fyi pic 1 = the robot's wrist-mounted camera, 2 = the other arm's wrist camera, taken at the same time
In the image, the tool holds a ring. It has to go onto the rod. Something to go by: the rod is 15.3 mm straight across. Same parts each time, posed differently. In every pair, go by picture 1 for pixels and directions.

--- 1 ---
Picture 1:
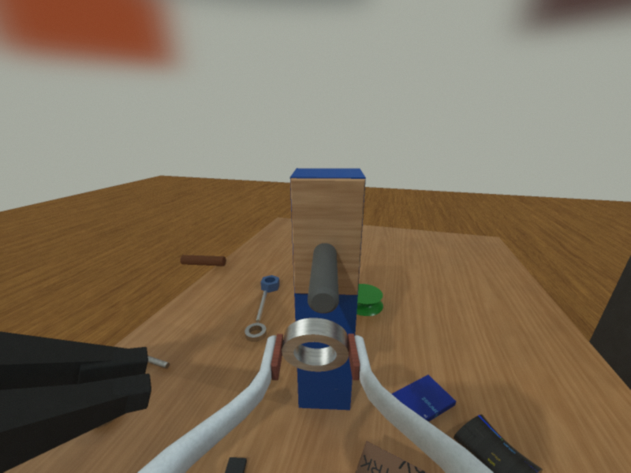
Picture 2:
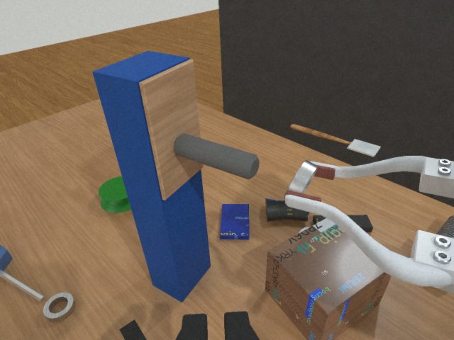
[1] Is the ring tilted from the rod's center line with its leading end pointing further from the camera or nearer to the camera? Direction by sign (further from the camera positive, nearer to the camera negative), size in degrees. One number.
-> -14
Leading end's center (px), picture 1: (315, 337)
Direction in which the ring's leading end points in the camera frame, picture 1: [0.05, -0.59, 0.80]

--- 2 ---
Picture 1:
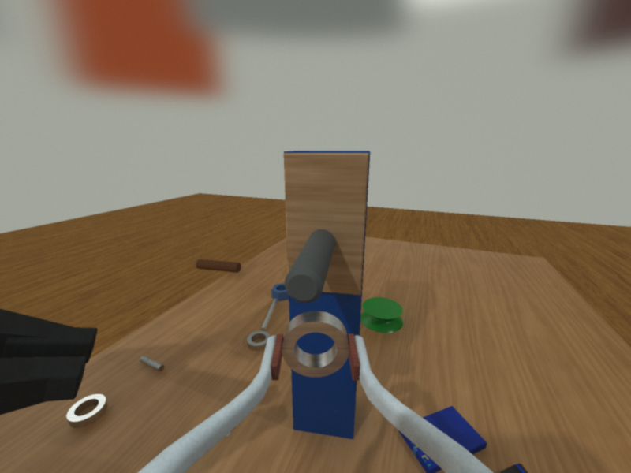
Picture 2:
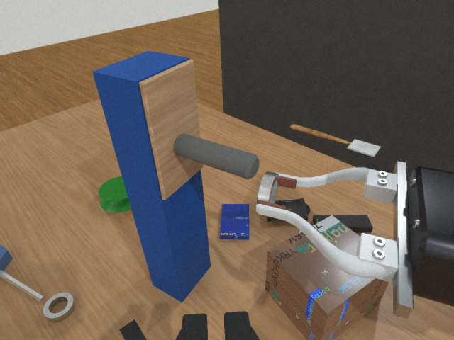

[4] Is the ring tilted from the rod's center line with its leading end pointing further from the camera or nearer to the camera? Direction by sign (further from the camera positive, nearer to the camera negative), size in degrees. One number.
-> +3
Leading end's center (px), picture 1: (315, 337)
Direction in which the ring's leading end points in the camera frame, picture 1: [0.00, -0.31, 0.95]

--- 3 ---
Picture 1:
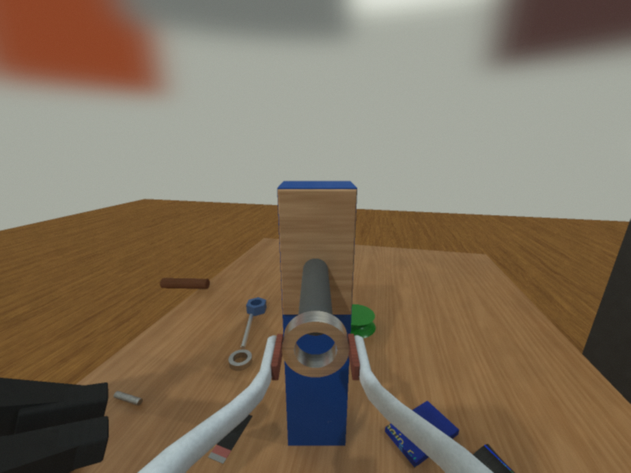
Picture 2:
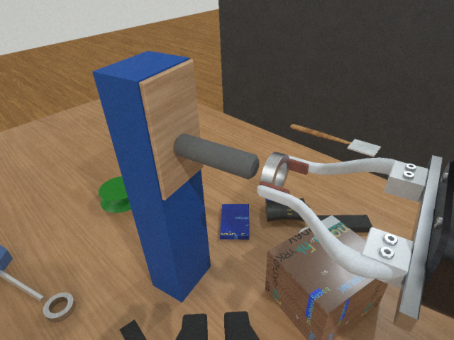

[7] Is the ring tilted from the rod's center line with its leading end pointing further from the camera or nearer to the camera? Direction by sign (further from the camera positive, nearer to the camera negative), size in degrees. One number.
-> 0
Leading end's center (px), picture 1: (315, 337)
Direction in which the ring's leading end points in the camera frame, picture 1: [0.00, -0.31, 0.95]

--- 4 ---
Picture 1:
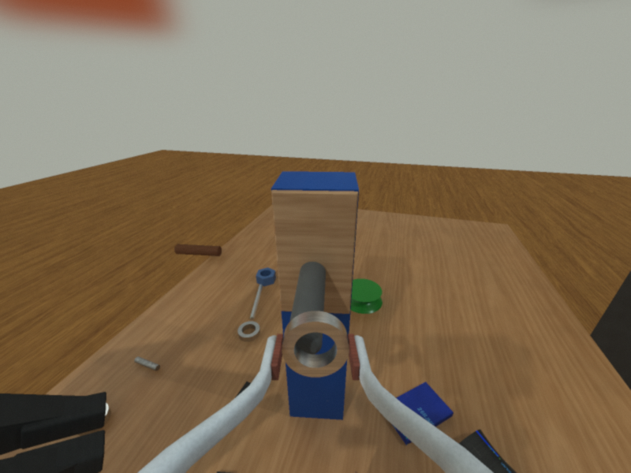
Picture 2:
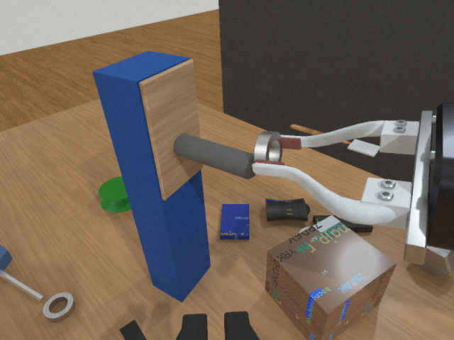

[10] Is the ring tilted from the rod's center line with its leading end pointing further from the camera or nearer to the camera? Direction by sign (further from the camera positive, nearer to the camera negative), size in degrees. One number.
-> +10
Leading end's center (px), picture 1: (315, 337)
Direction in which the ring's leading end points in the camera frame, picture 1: [0.00, -0.31, 0.95]
